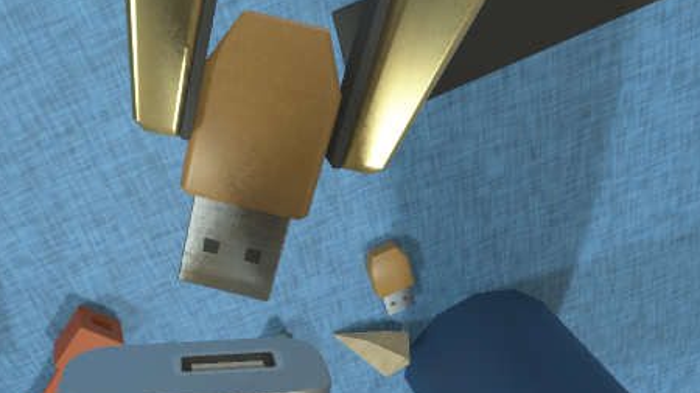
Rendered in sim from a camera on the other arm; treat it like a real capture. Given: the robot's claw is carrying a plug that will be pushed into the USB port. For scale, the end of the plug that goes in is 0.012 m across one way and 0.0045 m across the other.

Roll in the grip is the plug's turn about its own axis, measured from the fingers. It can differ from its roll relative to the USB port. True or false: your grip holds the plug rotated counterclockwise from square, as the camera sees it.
False
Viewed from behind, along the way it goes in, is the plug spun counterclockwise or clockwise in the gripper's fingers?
clockwise
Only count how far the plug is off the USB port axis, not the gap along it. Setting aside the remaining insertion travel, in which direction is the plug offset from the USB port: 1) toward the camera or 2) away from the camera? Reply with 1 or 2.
2
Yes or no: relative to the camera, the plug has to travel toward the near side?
Yes
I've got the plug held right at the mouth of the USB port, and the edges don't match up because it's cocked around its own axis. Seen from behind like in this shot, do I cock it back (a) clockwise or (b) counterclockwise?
b
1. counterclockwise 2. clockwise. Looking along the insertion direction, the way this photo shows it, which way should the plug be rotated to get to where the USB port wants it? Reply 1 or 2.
1
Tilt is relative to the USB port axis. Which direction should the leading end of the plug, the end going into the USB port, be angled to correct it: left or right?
right
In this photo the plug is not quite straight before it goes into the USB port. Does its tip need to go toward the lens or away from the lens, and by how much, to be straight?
Toward the lens, 7°
